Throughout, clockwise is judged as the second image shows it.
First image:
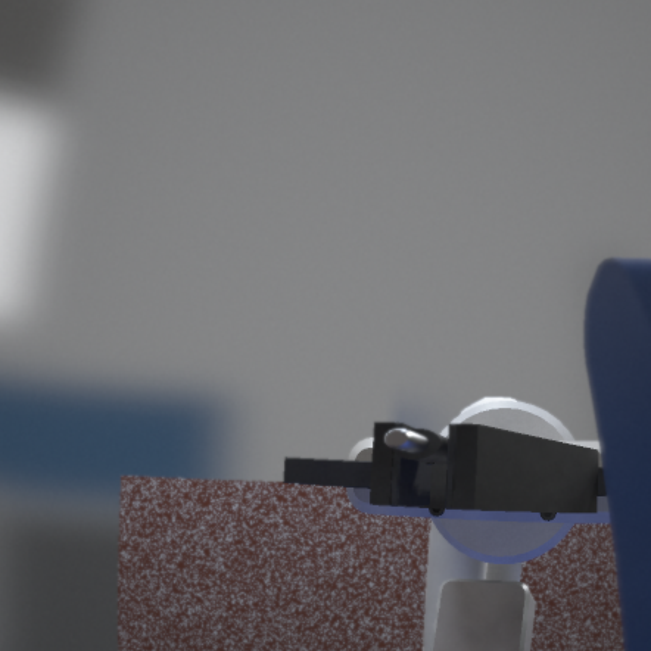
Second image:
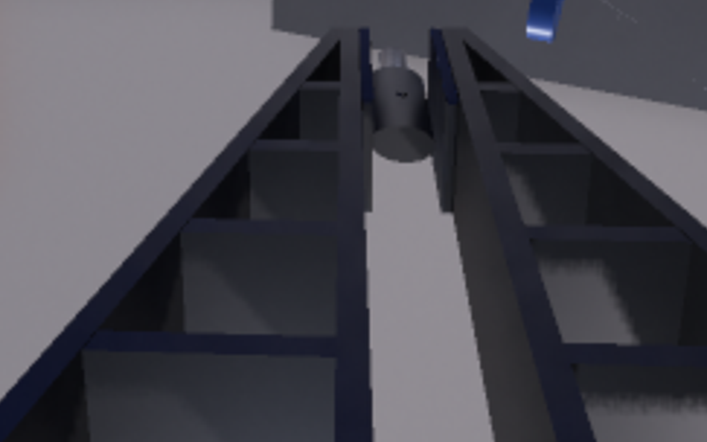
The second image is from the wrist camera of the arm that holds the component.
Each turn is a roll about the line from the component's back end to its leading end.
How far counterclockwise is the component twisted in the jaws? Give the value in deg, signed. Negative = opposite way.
-6
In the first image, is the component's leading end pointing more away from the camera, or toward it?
Toward
